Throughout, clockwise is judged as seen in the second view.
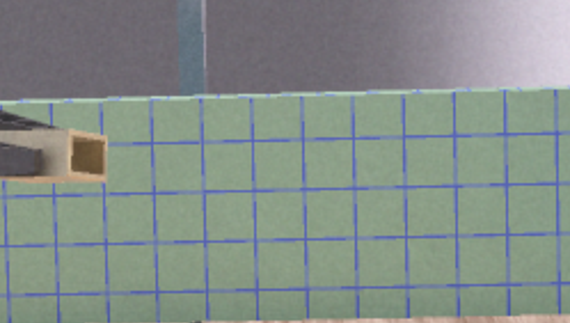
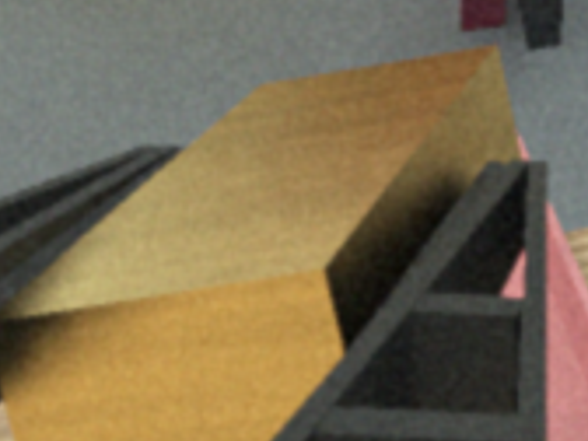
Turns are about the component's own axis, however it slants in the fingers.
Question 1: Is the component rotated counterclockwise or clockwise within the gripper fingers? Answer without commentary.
Counterclockwise
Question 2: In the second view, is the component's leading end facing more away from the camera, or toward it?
Away
